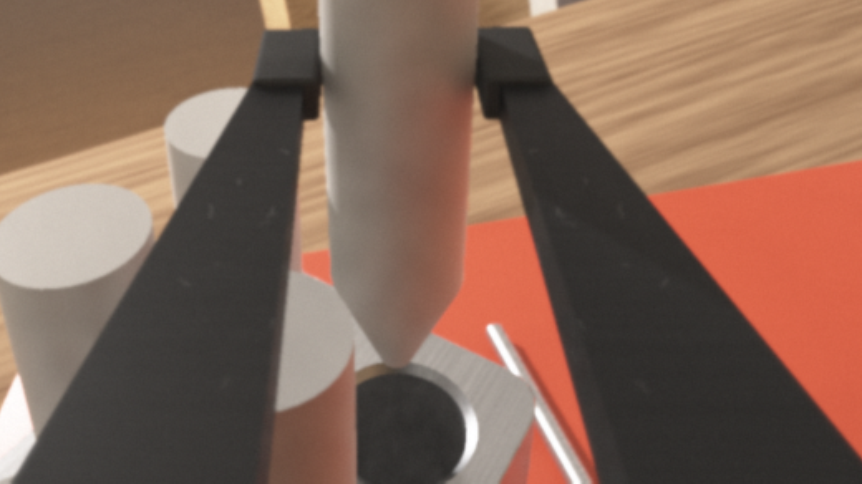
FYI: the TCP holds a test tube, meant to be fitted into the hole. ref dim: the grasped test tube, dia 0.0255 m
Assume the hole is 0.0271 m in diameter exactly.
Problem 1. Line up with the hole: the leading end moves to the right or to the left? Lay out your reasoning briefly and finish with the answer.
Leading end at (396, 355), hole at (399, 421)
Gap along the axis ≈ 10.9 mm
Pushed straight in, it lands at (395, 393)
Its miss has a component of 4.8 px to the left
Scale that way ≈ 4.91 px/mm
Offset = 4.8 / 4.91 = 1.0 mm
=> right
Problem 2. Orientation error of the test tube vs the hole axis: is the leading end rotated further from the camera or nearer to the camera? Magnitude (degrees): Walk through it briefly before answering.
Leading end at (396, 355)
50 mm back along its center line: (397, 152)
If it were straight, that would be at (399, 149)
The difference has a component of 2.9 px nearer to the camera
At about 3.24 px/mm, that's 2.9 / 3.24 = 0.9 mm
Its back end leans asin(0.9 / 50) = 1° that way, so its leading end points further from the camera
=> further, 1°
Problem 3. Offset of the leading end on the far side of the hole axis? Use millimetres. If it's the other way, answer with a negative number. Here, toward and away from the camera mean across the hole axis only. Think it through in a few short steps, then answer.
Leading end at (396, 355), hole at (399, 421)
Gap along the axis ≈ 10.9 mm
Pushed straight in, it lands at (395, 393)
Its miss has a component of 28.3 px further from the camera
Scale that way ≈ 4.14 px/mm
Offset = 28.3 / 4.14 = 6.8 mm
=> 6.8
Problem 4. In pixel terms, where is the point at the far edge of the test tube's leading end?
(396, 342)
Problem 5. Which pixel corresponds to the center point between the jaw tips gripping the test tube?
(396, 46)
